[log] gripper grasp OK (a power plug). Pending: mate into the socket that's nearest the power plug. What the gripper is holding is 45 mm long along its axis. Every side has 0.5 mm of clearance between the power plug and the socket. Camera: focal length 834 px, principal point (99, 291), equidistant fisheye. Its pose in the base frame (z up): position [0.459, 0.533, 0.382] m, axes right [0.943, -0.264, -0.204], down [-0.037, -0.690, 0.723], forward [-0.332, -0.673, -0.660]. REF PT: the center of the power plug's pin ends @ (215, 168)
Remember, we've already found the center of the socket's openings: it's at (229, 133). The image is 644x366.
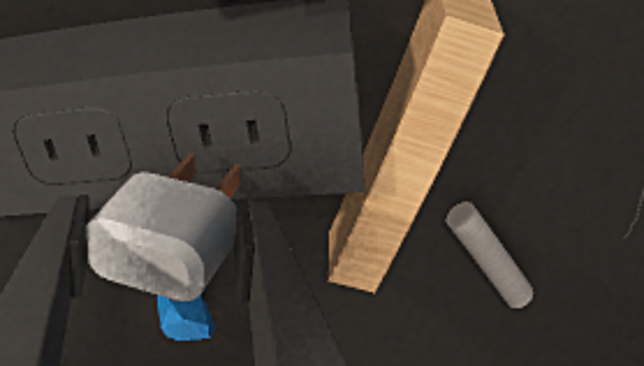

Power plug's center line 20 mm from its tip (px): (183, 208)
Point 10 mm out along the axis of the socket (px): (225, 156)
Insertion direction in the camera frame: [0.20, -0.72, 0.66]
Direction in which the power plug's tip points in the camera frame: [0.48, -0.59, 0.65]
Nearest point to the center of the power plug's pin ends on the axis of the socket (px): (226, 152)
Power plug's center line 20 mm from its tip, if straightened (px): (206, 219)
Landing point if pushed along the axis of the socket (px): (218, 149)

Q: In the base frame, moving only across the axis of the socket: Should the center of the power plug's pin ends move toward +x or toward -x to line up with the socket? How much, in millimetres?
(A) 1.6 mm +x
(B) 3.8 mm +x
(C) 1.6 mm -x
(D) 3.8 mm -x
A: B

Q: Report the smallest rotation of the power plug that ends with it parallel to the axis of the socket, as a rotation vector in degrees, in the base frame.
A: [9, 15, 0]

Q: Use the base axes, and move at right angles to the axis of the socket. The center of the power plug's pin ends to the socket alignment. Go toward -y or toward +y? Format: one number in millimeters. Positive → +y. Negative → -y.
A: 4.9

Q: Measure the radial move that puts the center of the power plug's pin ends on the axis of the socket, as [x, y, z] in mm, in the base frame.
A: [3.8, 4.9, 0.0]

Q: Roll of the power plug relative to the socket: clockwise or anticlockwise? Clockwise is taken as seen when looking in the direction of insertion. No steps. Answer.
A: Clockwise

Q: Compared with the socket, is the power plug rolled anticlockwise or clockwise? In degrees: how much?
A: Clockwise, 10°

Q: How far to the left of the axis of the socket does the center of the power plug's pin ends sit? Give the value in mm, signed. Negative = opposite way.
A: 2.2

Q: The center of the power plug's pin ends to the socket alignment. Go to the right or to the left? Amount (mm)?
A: Right, 2.2 mm

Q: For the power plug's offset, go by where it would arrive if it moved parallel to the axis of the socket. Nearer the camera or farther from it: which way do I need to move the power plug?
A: Nearer the camera.

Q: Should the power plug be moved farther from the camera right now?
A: No

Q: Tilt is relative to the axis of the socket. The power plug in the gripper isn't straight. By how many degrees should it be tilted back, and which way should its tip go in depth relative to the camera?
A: 5°, tip toward the camera
